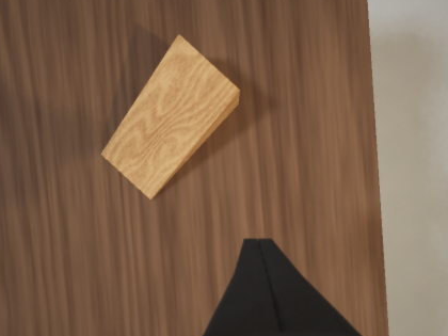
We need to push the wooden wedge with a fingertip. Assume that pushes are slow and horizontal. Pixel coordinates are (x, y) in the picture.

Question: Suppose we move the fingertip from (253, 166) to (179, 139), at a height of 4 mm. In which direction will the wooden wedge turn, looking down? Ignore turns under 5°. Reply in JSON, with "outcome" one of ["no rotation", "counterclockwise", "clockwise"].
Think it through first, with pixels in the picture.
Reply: In the picture, it goes mostly left.
The center of mass is at (179, 112).
The push's line passes below the center of mass.
Pushing left, below the center of mass, turns it clockwise.
Answer: {"outcome": "clockwise"}
